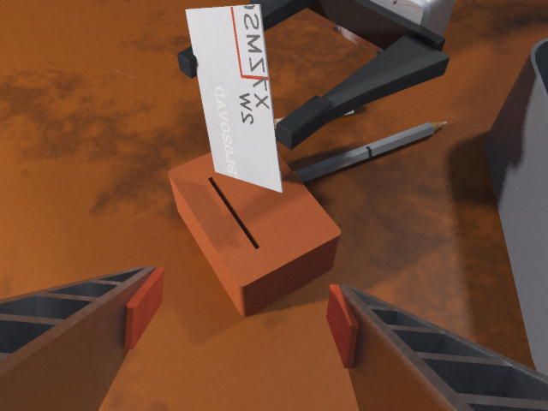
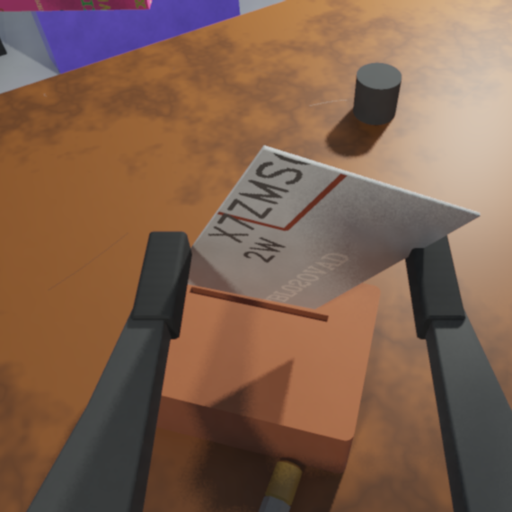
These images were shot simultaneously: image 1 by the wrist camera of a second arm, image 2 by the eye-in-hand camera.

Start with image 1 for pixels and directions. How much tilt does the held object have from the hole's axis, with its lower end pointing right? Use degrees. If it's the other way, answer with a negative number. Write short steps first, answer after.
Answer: Lower end at (246, 181)
50 mm back along its center line: (232, 86)
If it were straight, that would be at (242, 110)
The difference has a component of 8.1 px left
At about 2.16 px/mm, that's 8.1 / 2.16 = 3.7 mm
Its top leans asin(3.7 / 50) = 4° that way, so its lower end points right
Answer: 4
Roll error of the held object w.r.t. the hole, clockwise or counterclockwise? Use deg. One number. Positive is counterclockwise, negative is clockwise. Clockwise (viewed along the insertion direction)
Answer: 14
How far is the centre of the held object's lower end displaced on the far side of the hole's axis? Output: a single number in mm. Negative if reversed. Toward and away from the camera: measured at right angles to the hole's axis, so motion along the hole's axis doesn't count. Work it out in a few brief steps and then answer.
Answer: Image 1: lower end at (246, 181), hole at (232, 211)
Image 2: lower end at (245, 294), hole at (257, 303)
Let g be the gap along the axis, d the offset away from image 1's camera, and s the offset to the right in image 1
s ≈ 8.8 mm
In image 1 it looks 14.8 mm out along the axis: 0.58 g + 0.81 d - 0.02 s = 14.8
In image 2 it looks 3.7 mm out along the axis: 0.54 g - 0.62 d - 0.57 s = 3.7
Solving: g = 20.5 mm, d = 3.8 mm
Answer: 3.8
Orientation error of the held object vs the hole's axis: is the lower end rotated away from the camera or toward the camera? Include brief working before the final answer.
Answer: If it were straight, the held object would be seen about 39° from end-on
It's seen about 68° from end-on
Its top leans 68 - 39 = 29° away from the camera, so its lower end points toward the camera
Answer: Toward
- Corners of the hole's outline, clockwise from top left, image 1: (207, 178), (212, 176), (260, 246), (255, 249)
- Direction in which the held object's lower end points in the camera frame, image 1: [0.12, 0.90, 0.43]
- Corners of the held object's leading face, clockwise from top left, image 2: (173, 279), (311, 306), (311, 308), (172, 281)
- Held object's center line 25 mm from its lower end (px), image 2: (272, 272)
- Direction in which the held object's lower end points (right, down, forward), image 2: [-0.42, 0.33, 0.84]
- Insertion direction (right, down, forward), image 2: [0.00, 0.61, 0.79]
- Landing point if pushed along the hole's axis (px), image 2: (249, 324)
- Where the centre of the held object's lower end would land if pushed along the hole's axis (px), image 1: (248, 204)
